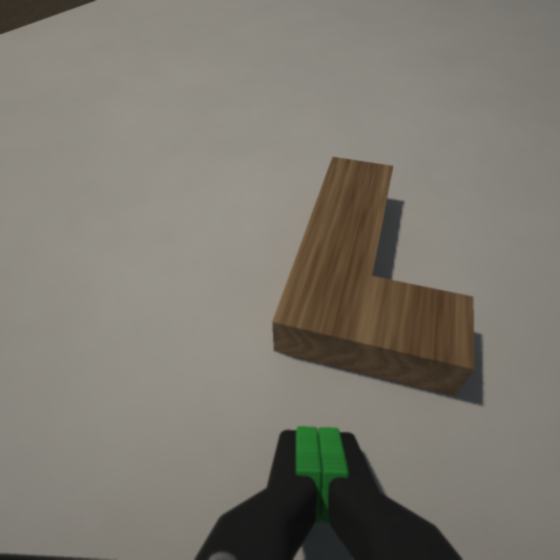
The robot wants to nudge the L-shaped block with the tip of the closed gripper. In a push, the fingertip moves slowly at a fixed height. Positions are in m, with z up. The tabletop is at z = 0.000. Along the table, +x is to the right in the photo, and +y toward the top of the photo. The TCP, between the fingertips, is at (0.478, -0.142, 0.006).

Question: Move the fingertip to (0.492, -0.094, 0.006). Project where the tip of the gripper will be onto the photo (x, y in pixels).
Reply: (345, 317)

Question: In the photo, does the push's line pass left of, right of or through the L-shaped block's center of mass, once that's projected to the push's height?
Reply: Through it

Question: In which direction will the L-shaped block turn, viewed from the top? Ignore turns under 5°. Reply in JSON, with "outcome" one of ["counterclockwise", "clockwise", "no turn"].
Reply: {"outcome": "no turn"}

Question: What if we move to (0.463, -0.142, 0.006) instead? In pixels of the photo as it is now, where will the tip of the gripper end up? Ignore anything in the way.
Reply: (267, 448)

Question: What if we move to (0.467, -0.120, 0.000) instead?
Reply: (279, 388)

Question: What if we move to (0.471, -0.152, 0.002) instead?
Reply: (294, 488)

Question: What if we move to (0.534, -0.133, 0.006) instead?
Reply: (494, 417)

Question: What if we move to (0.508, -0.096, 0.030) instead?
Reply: (403, 279)
